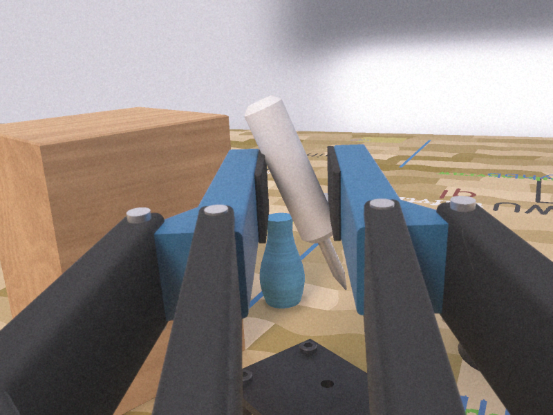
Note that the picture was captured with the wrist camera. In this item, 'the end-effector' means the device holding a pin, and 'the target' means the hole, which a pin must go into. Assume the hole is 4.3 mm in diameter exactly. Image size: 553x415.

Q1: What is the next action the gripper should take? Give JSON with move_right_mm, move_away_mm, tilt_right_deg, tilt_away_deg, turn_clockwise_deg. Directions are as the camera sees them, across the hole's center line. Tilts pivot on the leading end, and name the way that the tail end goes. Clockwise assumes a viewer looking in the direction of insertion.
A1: {"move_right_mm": -6.3, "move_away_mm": 0.3, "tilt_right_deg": 22, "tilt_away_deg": 0, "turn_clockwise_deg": 0}
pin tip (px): (346, 289)
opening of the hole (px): (327, 383)
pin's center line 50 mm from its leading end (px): (277, 138)
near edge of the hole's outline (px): (327, 387)
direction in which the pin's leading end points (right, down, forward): [0.42, 0.88, 0.23]
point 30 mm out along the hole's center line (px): (325, 298)
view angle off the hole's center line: 55°
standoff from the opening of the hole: 33.3 mm
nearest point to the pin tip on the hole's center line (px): (325, 289)
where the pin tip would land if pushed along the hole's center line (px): (347, 384)
